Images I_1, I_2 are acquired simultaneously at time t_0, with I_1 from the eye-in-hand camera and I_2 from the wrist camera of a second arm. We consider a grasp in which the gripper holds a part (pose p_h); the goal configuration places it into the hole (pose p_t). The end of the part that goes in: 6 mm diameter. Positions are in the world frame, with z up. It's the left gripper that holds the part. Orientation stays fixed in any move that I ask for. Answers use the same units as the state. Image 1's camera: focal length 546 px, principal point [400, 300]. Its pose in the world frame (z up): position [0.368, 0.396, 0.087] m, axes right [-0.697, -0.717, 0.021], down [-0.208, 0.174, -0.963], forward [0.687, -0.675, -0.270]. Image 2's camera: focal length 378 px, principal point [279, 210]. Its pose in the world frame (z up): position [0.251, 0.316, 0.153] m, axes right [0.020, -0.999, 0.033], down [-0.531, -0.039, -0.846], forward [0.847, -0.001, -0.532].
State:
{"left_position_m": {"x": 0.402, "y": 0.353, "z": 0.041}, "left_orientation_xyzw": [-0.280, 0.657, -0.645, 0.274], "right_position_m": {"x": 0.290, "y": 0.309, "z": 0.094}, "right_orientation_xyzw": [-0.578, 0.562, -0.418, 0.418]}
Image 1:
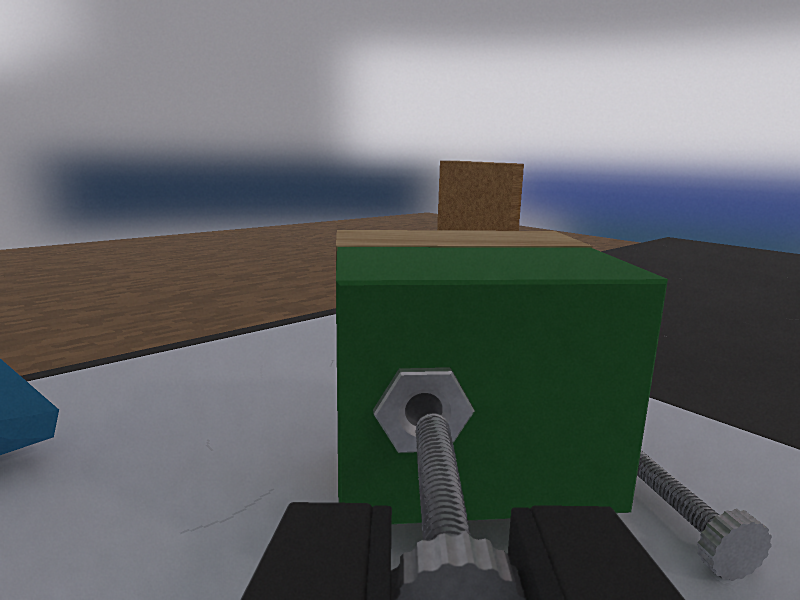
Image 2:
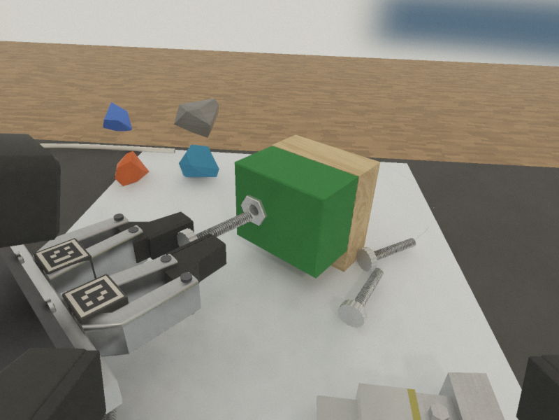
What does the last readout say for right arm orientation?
[-0.578, 0.562, -0.418, 0.418]
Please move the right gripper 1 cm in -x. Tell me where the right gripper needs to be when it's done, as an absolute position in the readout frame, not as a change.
{"x": 0.280, "y": 0.309, "z": 0.094}
